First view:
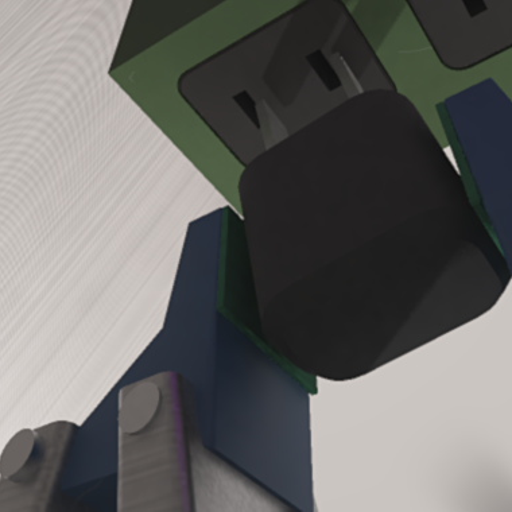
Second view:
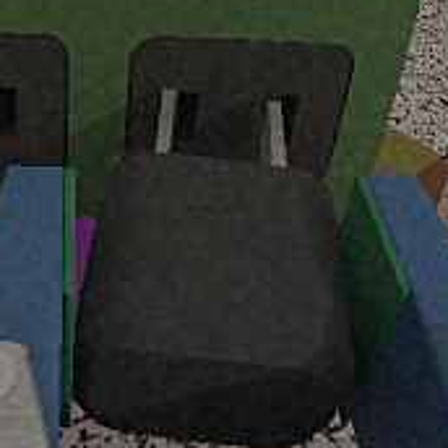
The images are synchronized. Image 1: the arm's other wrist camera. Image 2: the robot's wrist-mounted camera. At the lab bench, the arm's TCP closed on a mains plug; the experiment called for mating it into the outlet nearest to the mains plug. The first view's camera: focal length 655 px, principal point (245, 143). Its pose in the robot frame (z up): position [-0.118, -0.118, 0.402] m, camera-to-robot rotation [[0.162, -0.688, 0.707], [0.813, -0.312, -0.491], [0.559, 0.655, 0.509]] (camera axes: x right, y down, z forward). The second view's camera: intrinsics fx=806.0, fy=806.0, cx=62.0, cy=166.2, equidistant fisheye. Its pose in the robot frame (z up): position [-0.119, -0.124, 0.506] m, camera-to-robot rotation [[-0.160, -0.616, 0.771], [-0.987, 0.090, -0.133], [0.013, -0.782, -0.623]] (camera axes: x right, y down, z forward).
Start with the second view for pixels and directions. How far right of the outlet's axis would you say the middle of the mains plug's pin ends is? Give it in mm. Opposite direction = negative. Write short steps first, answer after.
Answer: Tip at (219, 115), outlet at (236, 117)
Gap along the axis ≈ 1.2 mm
Pushed straight in, it lands at (217, 110)
Its miss has a component of 16.3 px left
Scale that way ≈ 8.03 px/mm
Offset = 16.3 / 8.03 = 2.0 mm
=> -2.0
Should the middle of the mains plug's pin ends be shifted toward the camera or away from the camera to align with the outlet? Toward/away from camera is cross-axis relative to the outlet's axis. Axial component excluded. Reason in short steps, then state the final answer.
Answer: The second view: tip at (219, 115), outlet at (236, 117)
The first view: tip at (306, 92), outlet at (287, 90)
Let g be the gap along the axis, d the offset away from the second view's camera, and s the offset to the right in the second view
s ≈ -2.0 mm
In the second view it looks -0.8 mm out along the axis: 0.6 g + 0.8 d + 0.01 s = -0.8
In the first view it looks 0.4 mm out along the axis: 0.56 g - 0.55 d + 0.62 s = 0.4
Solving: g = 1.1 mm, d = -1.8 mm
=> Away
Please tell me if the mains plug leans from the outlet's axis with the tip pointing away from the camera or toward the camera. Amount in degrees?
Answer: Away, 3 degrees
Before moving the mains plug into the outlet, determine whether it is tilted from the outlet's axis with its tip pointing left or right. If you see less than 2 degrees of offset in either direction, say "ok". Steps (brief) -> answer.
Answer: Tip at (219, 115)
30 mm back along its center line: (212, 295)
If it were straight, that would be at (260, 299)
The difference has a component of 45.7 px left
At about 10.64 px/mm, that's 45.7 / 10.64 = 4.3 mm
Its back end leans asin(4.3 / 30) = 8° that way, so its tip points right
=> Right
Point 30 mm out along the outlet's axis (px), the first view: (296, 239)
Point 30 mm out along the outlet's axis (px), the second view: (282, 297)
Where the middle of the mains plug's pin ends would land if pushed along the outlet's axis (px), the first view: (305, 88)
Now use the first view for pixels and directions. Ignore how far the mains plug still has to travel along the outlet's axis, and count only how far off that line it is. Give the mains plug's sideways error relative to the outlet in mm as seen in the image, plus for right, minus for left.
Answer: +2.8 mm
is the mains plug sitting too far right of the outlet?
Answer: yes
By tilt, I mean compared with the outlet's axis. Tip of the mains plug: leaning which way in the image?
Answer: Left
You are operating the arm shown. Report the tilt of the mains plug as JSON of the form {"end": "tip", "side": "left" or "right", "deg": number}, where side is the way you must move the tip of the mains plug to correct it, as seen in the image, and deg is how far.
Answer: {"end": "tip", "side": "right", "deg": 8}
